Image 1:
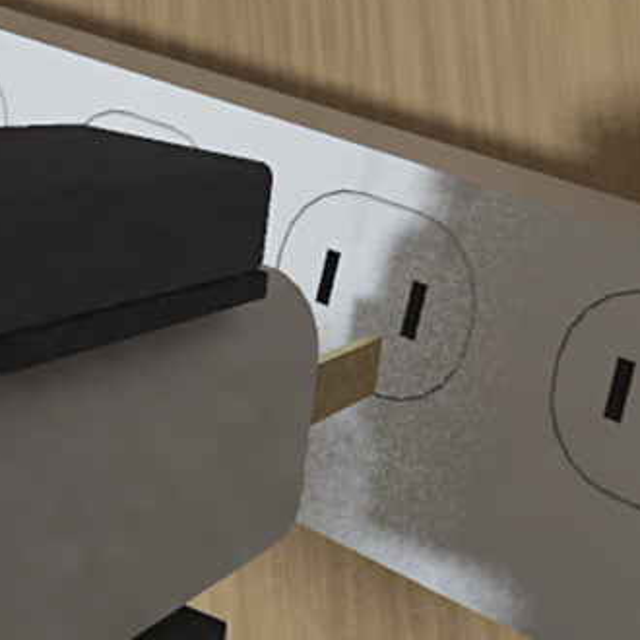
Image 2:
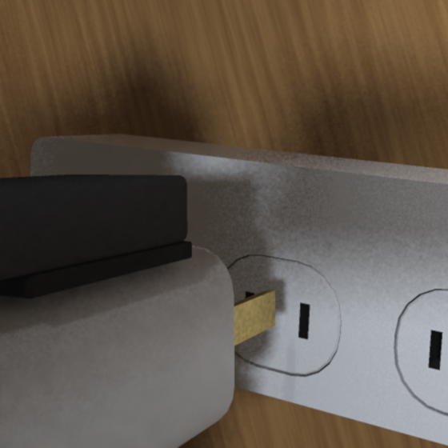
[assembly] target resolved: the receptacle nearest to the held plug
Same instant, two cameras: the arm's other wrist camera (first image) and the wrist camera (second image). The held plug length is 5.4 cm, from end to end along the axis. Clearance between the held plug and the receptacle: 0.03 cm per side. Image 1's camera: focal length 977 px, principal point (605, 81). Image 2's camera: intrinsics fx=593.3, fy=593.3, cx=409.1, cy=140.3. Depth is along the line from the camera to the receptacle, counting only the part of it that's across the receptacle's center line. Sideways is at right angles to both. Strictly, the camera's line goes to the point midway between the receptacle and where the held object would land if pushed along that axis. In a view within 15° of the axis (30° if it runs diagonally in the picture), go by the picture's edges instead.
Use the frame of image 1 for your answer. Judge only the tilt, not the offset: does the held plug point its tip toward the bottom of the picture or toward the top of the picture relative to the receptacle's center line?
up
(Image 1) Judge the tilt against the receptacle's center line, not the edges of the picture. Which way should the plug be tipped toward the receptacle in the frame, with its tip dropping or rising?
dropping
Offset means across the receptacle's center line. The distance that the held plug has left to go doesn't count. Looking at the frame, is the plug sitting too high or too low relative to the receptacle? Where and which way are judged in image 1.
Too low
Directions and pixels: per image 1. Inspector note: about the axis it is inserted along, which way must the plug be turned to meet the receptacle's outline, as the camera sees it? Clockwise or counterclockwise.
clockwise
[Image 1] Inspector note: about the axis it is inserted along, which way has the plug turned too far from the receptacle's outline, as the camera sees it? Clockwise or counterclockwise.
counterclockwise
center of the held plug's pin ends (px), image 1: (327, 349)
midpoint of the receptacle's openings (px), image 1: (370, 293)
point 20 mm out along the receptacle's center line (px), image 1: (256, 322)
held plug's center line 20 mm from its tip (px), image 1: (193, 402)
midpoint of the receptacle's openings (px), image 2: (276, 314)
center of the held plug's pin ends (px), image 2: (243, 303)
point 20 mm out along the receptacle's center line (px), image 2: (208, 353)
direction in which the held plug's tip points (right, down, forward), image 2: [0.36, 0.01, 0.93]
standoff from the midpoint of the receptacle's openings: 8.7 mm
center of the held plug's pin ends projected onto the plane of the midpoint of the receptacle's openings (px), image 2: (270, 290)
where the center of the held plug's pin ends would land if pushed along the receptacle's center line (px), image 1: (372, 334)
